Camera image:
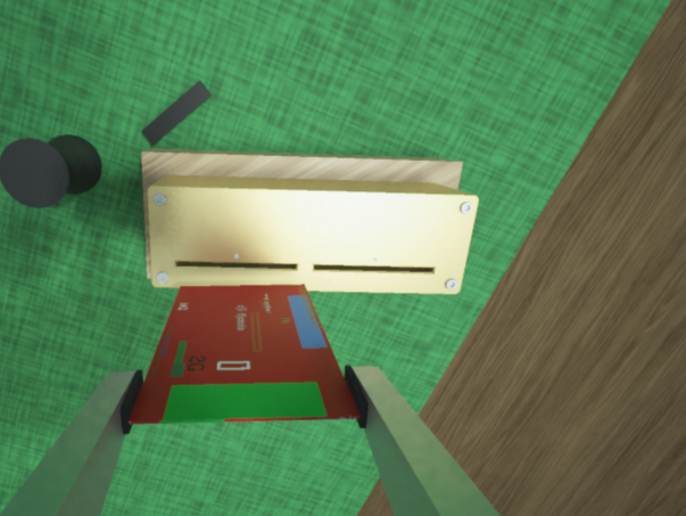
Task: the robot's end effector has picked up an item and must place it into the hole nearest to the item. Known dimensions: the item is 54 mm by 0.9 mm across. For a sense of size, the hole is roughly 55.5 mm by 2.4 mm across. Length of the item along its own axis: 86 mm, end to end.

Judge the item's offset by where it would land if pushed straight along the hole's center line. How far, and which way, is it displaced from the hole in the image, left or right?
3.0 mm right
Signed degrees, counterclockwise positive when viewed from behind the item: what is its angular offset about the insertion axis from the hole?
+2
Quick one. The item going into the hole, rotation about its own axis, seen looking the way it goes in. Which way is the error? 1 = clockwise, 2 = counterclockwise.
2
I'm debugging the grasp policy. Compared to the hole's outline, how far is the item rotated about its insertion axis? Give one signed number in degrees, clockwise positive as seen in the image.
-2°
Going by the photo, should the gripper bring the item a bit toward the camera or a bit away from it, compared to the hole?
A bit toward the camera, 5.2 mm.
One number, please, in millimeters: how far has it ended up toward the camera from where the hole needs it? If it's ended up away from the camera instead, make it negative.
-5.2 mm
